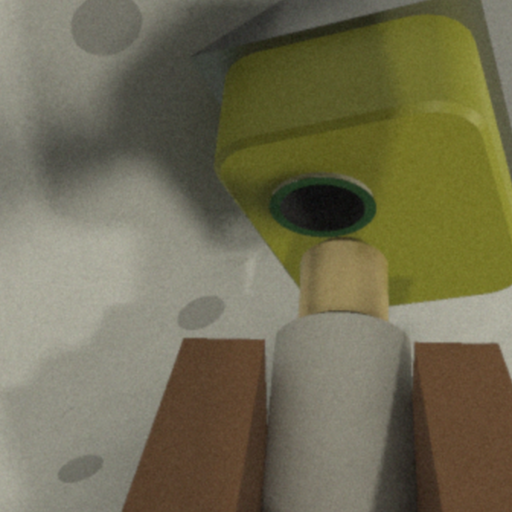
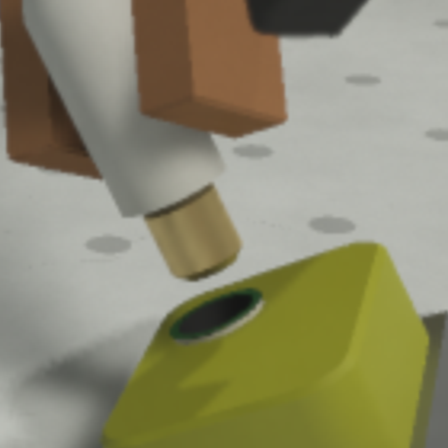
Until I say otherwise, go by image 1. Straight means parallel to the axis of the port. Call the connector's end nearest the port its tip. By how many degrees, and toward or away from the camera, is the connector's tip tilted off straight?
2 degrees, away from the camera.
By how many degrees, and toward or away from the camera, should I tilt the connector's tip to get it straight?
2 degrees, toward the camera.
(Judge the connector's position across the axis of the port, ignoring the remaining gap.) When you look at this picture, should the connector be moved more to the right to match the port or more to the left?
left
